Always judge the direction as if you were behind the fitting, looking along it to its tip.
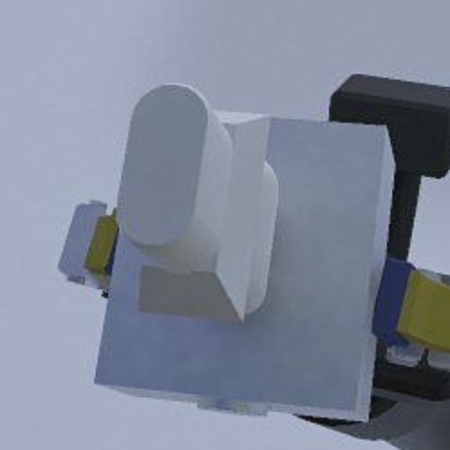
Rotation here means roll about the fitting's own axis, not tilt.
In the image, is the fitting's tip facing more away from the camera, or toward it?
toward
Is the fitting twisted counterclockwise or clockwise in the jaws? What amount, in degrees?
clockwise, 7.6 degrees
